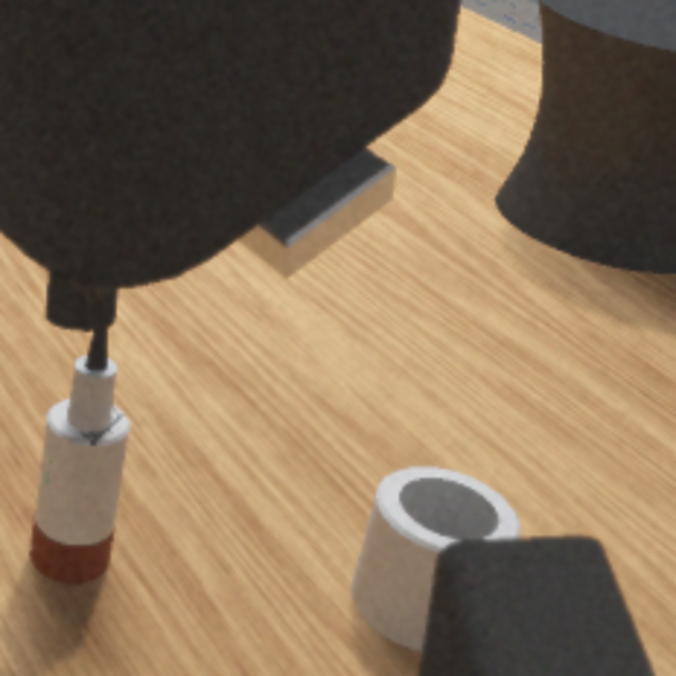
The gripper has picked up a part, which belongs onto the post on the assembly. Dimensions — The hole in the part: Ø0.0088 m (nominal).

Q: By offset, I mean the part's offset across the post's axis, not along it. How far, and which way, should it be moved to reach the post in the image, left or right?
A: 3.5 mm right

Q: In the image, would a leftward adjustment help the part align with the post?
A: No

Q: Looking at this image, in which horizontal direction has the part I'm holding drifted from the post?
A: To the left.

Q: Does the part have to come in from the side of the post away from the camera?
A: No

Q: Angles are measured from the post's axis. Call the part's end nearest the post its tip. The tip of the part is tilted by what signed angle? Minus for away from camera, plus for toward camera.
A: +11.1°

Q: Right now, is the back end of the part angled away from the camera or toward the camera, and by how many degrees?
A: Away from the camera, 11.1 degrees
